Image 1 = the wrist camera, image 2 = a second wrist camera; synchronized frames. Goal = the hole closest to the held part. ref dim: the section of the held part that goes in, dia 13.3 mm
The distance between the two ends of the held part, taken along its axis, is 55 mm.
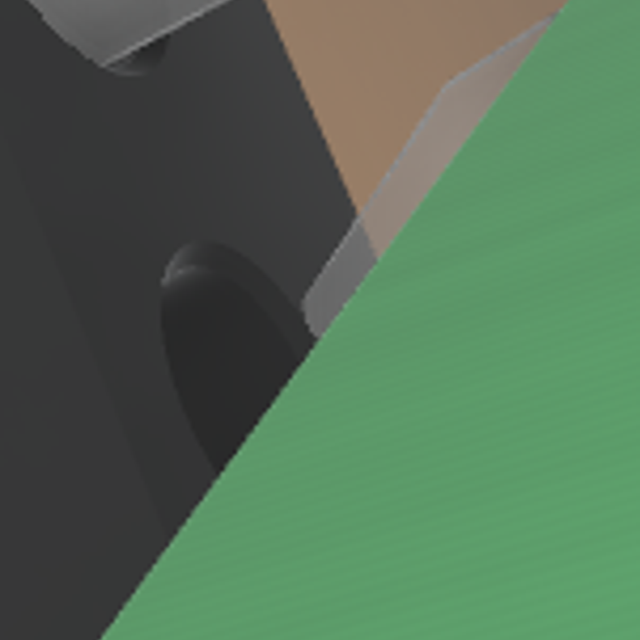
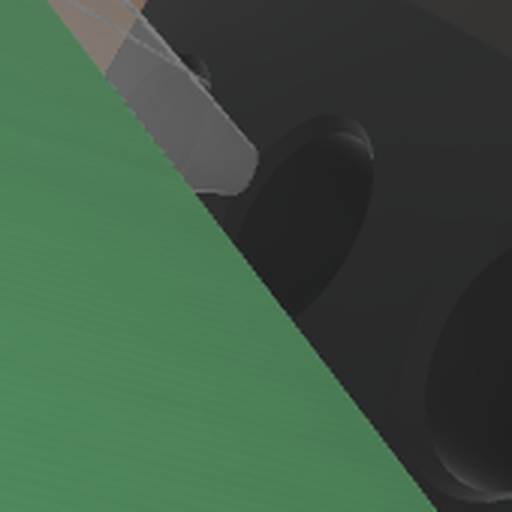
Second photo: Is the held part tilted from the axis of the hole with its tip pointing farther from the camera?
No
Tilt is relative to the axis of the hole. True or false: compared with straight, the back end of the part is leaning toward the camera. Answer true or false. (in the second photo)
false
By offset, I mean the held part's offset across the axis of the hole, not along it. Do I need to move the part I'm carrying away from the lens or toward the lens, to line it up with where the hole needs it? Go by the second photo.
I need to move it toward the lens.
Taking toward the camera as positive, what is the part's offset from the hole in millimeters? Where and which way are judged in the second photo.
-1.7 mm
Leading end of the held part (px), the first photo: (326, 324)
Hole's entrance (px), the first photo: (263, 392)
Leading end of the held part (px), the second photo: (243, 170)
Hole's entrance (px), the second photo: (287, 222)
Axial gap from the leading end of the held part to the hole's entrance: 3.5 mm
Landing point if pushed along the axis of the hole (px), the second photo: (286, 196)
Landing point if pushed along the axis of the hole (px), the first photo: (263, 357)
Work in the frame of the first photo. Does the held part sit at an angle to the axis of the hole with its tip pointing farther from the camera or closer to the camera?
Farther
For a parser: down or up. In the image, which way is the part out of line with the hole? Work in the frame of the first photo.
up
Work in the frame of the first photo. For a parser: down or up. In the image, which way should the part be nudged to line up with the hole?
down
